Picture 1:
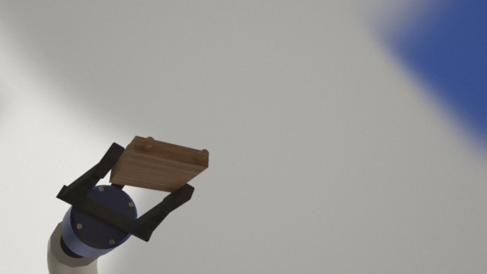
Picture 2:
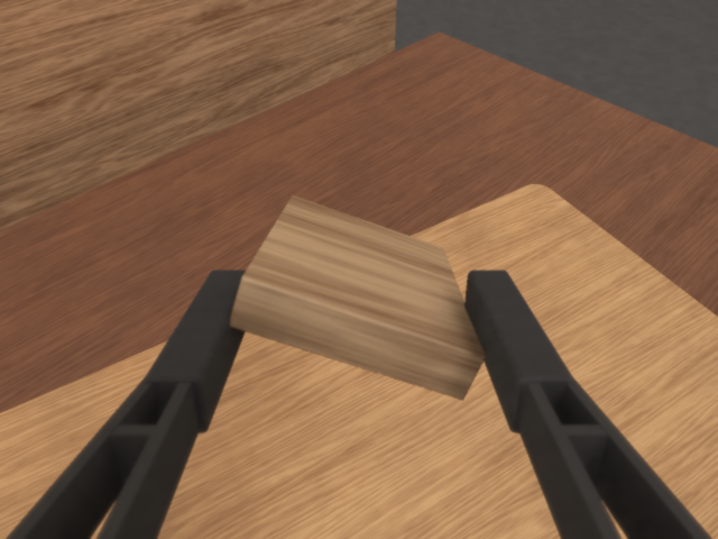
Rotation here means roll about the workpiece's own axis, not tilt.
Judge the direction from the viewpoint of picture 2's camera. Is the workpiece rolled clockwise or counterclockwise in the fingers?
Clockwise
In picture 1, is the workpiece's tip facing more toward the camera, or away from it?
Toward
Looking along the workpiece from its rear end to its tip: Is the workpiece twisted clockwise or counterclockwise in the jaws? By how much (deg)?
19° clockwise
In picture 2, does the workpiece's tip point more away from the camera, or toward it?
Away
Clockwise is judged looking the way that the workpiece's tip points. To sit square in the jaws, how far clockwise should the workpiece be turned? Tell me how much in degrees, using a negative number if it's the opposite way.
-19
